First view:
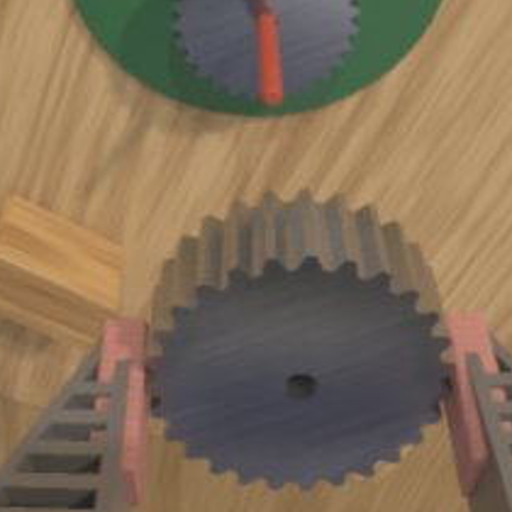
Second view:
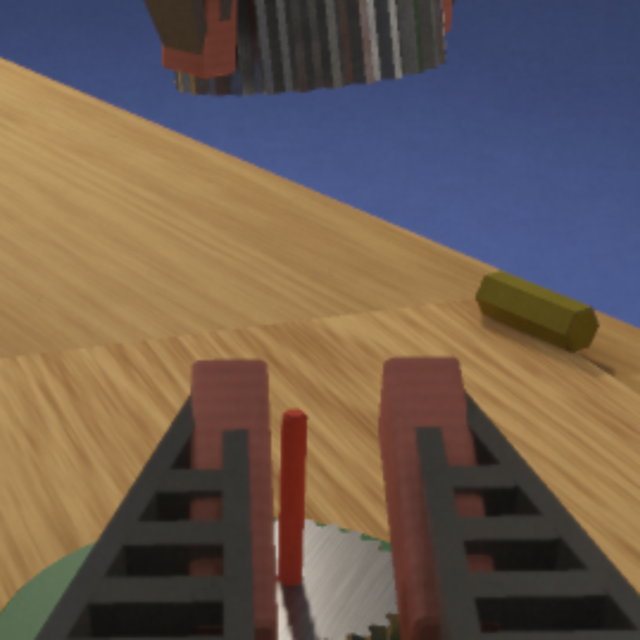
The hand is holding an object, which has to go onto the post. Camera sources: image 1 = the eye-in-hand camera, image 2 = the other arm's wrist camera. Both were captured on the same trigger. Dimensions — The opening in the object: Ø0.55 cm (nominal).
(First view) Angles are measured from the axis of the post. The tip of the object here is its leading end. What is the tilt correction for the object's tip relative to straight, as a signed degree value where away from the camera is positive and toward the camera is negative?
-9°

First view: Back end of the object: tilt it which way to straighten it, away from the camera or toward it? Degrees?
Away from the camera, 9°

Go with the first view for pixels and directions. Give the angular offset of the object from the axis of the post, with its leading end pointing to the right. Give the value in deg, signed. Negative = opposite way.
1
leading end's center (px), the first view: (295,312)
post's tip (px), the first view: (271,98)
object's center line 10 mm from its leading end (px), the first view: (298,349)
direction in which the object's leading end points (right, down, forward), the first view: [0.01, -0.52, 0.85]
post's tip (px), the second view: (294,412)
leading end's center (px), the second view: (311,73)
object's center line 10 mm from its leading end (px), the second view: (305,18)
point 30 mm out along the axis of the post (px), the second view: (298,266)
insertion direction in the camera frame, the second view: [-0.02, 0.96, 0.29]
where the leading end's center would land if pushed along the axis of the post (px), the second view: (300,410)
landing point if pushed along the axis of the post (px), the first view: (278,98)

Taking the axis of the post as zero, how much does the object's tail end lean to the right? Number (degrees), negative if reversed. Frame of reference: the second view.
-8

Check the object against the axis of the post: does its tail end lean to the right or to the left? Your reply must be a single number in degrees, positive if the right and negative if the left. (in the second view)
-8
